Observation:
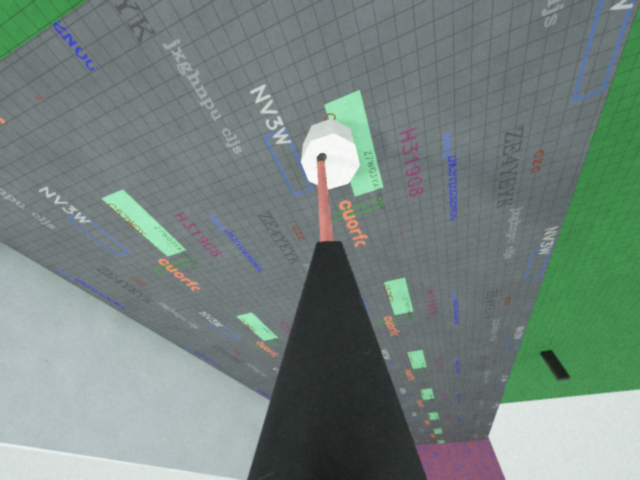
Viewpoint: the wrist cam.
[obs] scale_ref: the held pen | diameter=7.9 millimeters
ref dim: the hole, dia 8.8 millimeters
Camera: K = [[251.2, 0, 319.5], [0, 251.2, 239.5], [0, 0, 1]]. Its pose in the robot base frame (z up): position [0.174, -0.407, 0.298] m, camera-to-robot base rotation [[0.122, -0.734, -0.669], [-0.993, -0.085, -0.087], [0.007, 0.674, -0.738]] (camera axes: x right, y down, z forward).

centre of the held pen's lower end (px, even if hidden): (320, 157)
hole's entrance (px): (322, 156)
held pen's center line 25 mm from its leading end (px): (321, 171)
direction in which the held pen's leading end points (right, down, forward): [-0.04, -0.71, 0.71]
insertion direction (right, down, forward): [-0.01, -0.67, 0.74]
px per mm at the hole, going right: 1.1
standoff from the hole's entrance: 0.3 mm
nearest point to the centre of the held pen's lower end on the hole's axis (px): (322, 157)
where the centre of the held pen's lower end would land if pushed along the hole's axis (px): (320, 157)

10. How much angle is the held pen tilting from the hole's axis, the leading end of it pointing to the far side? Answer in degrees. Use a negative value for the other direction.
-3

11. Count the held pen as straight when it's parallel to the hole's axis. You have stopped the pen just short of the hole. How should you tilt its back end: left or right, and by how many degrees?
Left, 2°

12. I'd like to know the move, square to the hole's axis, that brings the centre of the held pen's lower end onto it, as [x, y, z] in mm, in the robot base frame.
[0.6, -1.9, 0.0]

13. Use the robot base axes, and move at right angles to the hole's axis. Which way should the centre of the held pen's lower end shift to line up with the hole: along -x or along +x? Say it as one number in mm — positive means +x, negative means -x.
+0.6

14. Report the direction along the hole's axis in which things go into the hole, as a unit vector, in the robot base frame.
[0.00, 0.00, -1.00]
